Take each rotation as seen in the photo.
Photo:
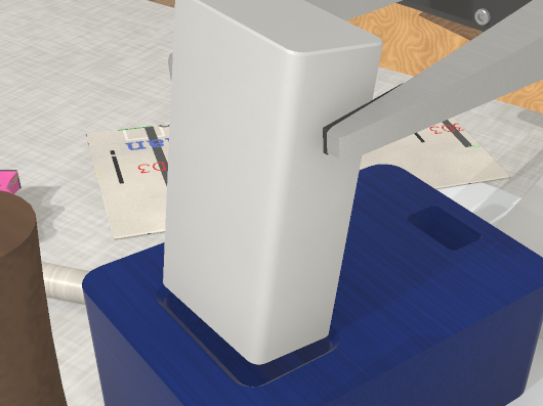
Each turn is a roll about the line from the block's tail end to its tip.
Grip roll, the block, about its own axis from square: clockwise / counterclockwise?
clockwise
